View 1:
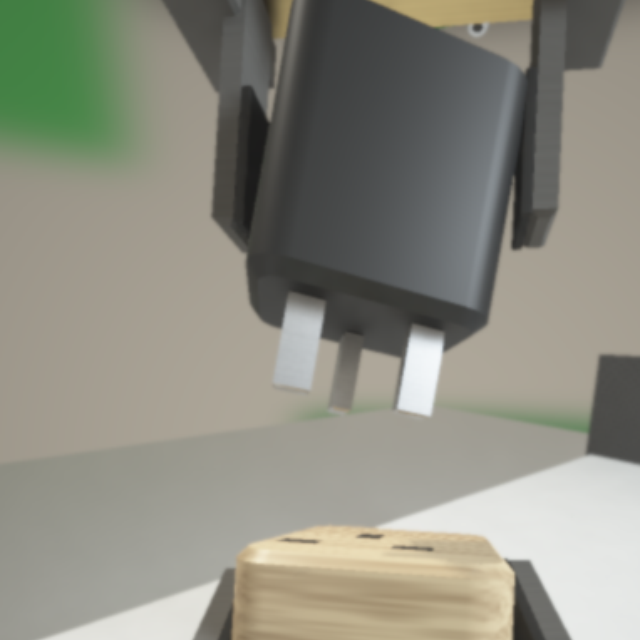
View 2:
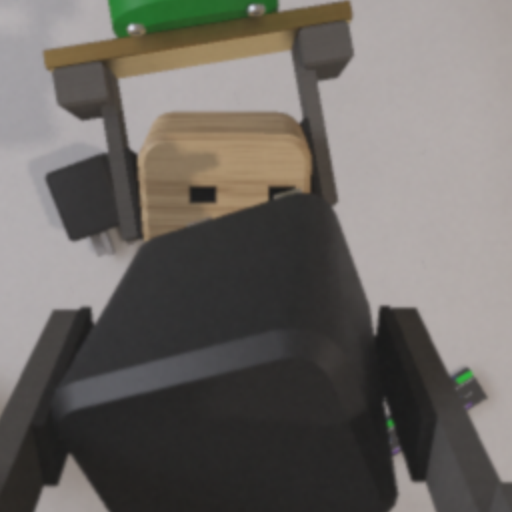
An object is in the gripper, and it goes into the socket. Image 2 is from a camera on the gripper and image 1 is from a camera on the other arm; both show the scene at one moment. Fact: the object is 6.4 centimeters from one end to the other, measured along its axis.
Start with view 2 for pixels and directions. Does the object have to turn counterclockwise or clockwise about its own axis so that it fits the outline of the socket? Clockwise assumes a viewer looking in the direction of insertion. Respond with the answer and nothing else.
Clockwise

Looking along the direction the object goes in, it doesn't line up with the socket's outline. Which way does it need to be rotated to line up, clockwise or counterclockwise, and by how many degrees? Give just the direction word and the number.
clockwise 22

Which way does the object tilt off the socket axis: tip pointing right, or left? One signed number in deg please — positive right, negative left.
7

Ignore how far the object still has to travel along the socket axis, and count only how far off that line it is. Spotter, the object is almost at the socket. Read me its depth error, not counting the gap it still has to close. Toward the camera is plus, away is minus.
+7.4 mm

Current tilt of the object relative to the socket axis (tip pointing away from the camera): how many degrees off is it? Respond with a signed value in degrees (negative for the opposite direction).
0

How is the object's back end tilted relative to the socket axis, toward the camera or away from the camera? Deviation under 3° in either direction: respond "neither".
neither

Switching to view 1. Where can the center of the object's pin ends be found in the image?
[344, 409]

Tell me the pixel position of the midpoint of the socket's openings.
[364, 539]

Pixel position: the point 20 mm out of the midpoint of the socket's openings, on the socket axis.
[369, 445]

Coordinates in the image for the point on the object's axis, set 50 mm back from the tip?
[387, 161]

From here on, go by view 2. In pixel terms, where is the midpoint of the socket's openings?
[242, 225]

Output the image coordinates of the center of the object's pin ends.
[260, 246]

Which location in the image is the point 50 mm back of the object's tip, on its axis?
[233, 397]

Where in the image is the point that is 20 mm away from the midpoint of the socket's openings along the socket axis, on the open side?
[243, 261]

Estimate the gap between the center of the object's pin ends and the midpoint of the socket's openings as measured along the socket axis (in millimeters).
26.4 mm

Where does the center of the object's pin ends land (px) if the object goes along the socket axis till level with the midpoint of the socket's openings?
[257, 201]

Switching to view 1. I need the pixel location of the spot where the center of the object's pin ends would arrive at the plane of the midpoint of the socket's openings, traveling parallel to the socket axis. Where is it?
[337, 542]

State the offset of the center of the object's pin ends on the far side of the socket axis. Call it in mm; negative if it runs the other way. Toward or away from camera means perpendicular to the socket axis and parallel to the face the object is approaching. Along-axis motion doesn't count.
-6.7

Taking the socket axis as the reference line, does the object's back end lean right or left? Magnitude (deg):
Right, 7°

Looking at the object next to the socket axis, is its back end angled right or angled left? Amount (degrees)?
Right, 7°

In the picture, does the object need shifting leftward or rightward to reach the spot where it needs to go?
It needs shifting rightward.
